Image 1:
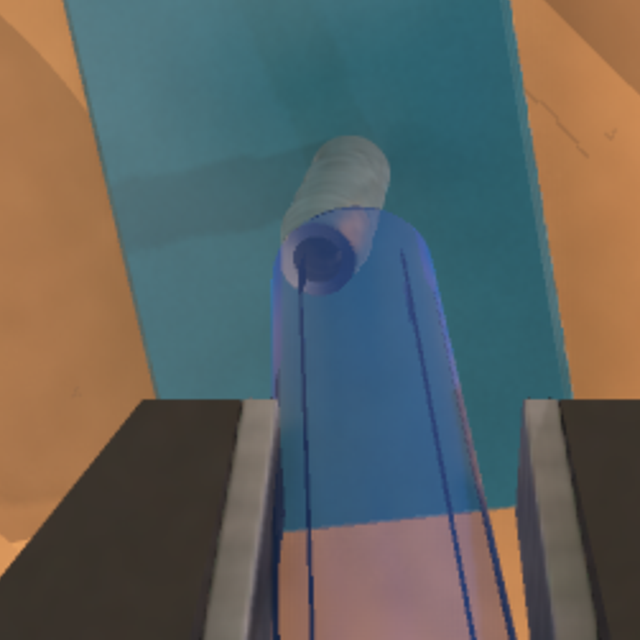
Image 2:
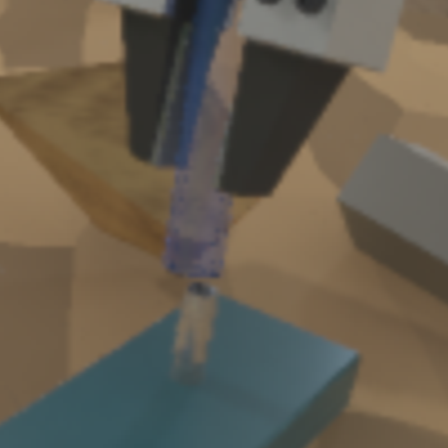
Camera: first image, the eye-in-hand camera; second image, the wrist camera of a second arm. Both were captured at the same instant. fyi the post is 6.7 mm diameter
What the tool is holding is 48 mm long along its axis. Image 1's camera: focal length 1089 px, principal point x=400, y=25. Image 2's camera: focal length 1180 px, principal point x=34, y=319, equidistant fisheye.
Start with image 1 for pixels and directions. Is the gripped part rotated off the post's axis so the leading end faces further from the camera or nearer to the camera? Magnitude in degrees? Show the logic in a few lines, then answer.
Leading end at x=352, y=272
20 mm back along its center line: x=379, y=520
If it were straight, that would be at x=300, y=448
The difference has a component of 51.5 px further from the camera
At about 18.73 px/mm, that's 51.5 / 18.73 = 2.7 mm
Its rear end leans asin(2.7 / 20) = 8° that way, so its leading end points nearer to the camera
Answer: Nearer, 8°
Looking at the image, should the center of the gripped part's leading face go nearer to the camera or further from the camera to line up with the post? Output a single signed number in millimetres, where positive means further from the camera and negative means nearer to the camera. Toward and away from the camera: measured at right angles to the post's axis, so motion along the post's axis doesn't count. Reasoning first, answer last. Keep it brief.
Image 1: leading end at x=352, y=272, post at x=317, y=259
Image 2: leading end at x=192, y=271, post at x=202, y=289
Let g be the gap along the axis, d the offset away from image 1's camera, and s the offset to the right in image 1
s ≈ 2.5 mm
In image 1 it looks 0.0 mm out along the axis: 0.42 g + 0.91 d - 0.04 s = 0.0
In image 2 it looks 2.8 mm out along the axis: 0.89 g + 0.27 d + 0.38 s = 2.8
Solving: g = 2.4 mm, d = -1.0 mm
Answer: 1.0
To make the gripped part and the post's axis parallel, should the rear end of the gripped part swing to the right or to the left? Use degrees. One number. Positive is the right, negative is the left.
-14
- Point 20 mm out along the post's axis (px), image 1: x=254, y=422
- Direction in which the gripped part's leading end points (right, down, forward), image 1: [-0.11, -0.39, 0.91]
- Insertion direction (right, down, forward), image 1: [0.08, -0.19, 0.98]
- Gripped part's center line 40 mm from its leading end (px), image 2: x=223, y=43
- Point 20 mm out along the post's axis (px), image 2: x=220, y=185
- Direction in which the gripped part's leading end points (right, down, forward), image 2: [-0.11, 0.96, 0.24]
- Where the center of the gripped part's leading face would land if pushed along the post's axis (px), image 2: x=190, y=283
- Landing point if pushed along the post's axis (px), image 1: x=357, y=257
